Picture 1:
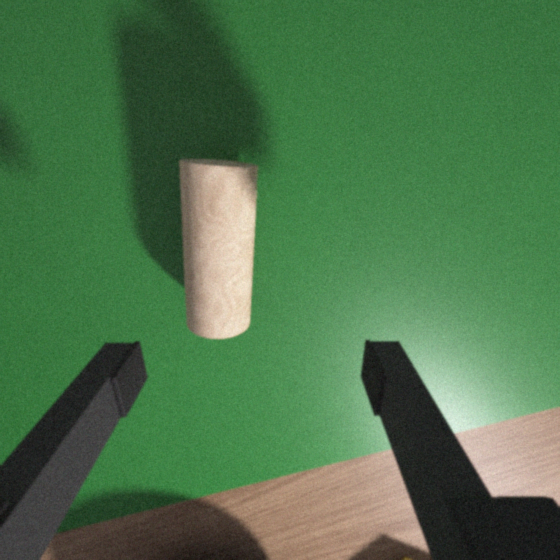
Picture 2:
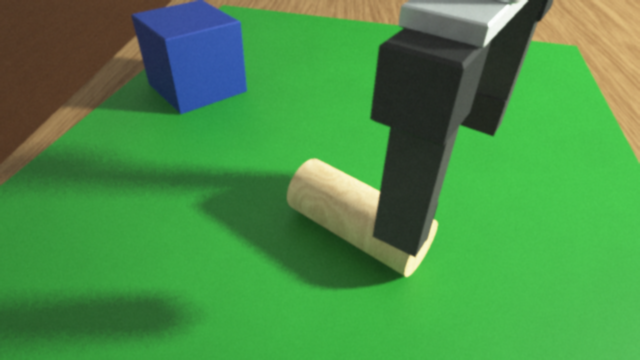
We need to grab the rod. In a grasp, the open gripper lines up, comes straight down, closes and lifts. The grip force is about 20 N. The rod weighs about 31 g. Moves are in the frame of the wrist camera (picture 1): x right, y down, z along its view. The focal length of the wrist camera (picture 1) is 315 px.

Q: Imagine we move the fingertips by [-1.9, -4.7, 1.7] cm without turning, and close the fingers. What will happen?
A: It's held firmly, and lifts cleanly.

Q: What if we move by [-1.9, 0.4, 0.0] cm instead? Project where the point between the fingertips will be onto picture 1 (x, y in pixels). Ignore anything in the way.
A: [205, 369]

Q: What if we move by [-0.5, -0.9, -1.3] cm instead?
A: [236, 342]

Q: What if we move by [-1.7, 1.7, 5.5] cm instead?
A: [231, 363]

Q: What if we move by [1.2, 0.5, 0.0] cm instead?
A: [284, 372]
